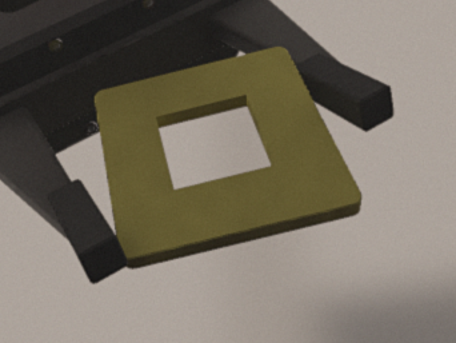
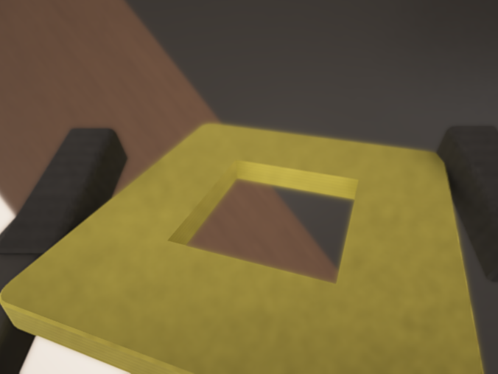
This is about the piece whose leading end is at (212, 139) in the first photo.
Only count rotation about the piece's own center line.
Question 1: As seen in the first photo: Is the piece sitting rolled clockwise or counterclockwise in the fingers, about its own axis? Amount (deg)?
Clockwise, 18°
